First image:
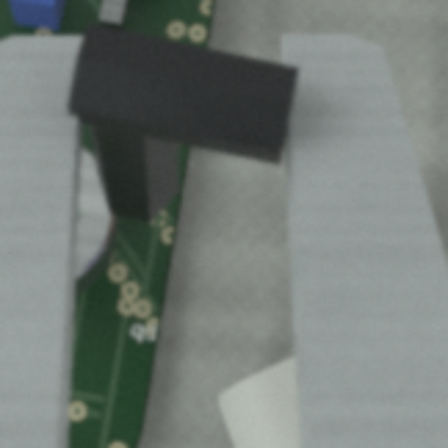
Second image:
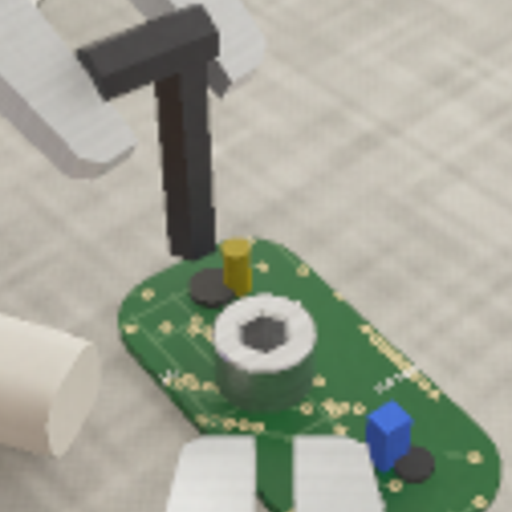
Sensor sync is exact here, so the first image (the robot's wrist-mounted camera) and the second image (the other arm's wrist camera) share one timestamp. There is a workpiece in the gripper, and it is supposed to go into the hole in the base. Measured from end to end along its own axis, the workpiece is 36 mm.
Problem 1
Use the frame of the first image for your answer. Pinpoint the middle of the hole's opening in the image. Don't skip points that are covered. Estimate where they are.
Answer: (37, 209)
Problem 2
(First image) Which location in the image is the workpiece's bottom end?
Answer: (138, 183)
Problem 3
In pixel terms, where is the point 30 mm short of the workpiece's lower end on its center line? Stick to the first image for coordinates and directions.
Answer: (129, 91)
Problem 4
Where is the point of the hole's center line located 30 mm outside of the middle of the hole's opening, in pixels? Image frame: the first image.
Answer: (11, 133)
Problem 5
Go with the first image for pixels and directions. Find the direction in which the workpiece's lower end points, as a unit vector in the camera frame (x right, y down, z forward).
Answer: [0.00, 0.41, 0.91]
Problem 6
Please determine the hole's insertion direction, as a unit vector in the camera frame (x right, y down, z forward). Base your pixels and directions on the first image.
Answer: [0.00, 0.41, 0.91]
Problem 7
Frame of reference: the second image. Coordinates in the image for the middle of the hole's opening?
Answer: (264, 330)
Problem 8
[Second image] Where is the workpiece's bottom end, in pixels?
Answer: (192, 245)
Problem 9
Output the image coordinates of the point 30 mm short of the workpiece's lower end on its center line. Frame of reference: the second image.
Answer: (179, 57)
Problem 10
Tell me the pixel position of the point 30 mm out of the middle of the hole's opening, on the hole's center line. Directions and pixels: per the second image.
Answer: (260, 173)
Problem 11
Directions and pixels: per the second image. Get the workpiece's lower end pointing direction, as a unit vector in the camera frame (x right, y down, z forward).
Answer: [0.01, 0.71, 0.70]
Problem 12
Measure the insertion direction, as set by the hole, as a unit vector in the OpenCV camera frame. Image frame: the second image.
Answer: [0.01, 0.71, 0.70]
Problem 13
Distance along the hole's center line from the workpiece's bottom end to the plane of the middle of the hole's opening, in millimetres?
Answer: 23 mm
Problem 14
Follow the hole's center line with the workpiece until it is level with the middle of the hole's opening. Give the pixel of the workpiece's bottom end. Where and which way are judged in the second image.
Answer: (200, 361)
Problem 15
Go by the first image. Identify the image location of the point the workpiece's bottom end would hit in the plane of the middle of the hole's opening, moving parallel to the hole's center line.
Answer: (143, 235)
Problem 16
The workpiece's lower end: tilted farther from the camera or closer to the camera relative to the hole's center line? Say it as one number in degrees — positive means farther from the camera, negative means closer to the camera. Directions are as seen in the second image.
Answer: 0.0
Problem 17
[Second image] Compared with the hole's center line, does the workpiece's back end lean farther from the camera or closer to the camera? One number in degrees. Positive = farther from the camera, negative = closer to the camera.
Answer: 0.0
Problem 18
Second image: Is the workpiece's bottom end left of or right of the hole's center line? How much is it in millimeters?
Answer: left, 9 mm
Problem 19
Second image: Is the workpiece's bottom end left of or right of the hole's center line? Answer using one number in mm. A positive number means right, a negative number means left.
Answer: -9
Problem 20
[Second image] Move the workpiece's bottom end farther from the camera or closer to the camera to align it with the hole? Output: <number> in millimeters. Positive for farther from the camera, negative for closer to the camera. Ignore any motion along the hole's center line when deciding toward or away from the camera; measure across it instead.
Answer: 5
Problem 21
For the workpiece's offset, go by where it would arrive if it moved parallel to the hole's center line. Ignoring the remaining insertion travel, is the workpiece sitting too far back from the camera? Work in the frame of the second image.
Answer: No.
